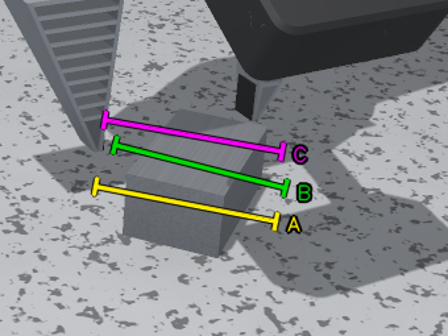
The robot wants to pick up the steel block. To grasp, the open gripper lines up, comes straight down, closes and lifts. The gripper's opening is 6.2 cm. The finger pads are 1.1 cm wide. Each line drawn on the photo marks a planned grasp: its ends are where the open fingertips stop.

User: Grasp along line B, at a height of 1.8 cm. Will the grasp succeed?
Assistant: Yes.
